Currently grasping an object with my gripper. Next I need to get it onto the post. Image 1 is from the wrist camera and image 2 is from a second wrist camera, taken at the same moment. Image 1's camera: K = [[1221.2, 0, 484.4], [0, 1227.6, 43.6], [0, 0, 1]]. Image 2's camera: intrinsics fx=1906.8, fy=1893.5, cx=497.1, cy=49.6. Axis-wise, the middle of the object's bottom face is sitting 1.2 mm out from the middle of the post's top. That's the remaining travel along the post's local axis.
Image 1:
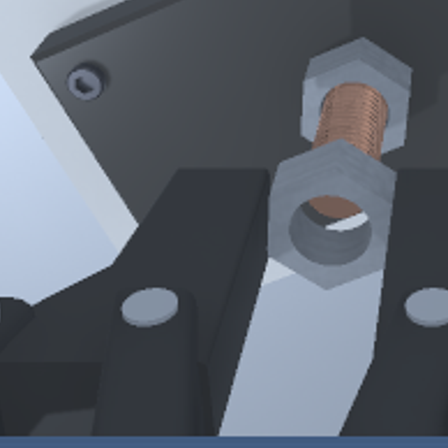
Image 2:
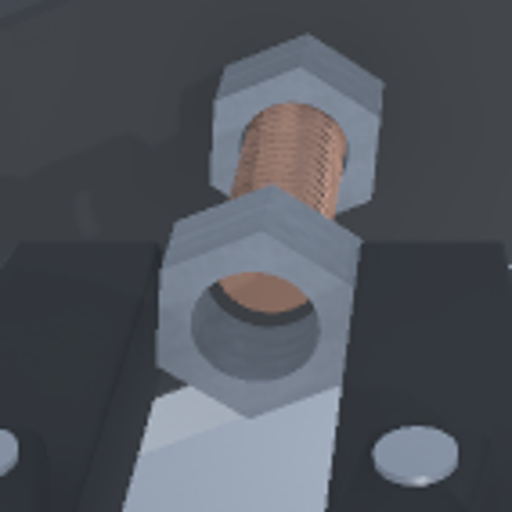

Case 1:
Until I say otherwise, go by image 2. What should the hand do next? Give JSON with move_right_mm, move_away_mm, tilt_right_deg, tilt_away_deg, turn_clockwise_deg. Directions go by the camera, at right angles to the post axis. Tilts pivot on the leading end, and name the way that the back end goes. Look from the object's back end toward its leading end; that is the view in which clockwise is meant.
{"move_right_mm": 0.1, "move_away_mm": 0.2, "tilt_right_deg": 0, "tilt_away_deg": 0, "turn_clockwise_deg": 0}
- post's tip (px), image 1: [338, 189]
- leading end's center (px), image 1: [337, 196]
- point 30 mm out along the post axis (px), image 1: [300, 368]
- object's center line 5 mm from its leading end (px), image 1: [332, 221]
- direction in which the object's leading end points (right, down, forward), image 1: [0.00, -0.41, 0.91]
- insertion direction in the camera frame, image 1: [0.00, -0.41, 0.91]
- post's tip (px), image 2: [268, 267]
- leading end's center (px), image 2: [266, 274]
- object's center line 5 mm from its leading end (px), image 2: [258, 313]
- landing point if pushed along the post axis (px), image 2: [268, 265]
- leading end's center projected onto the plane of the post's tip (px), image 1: [338, 190]

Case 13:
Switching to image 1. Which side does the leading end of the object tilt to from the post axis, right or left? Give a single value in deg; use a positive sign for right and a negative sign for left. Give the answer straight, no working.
0
